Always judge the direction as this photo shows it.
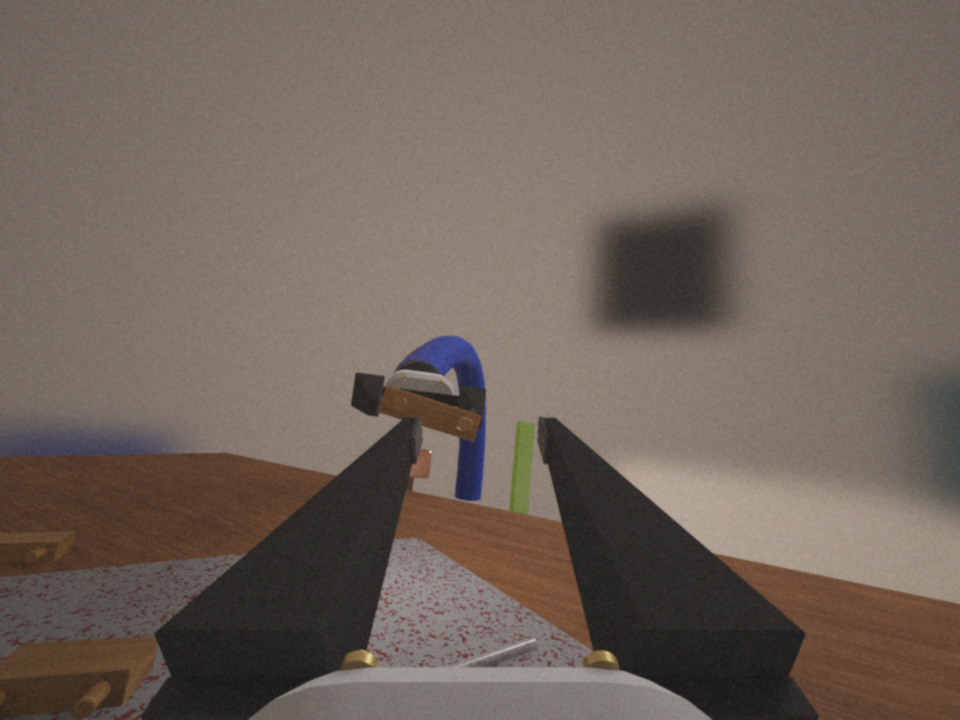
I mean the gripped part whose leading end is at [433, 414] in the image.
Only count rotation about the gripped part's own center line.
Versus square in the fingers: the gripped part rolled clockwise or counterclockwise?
clockwise
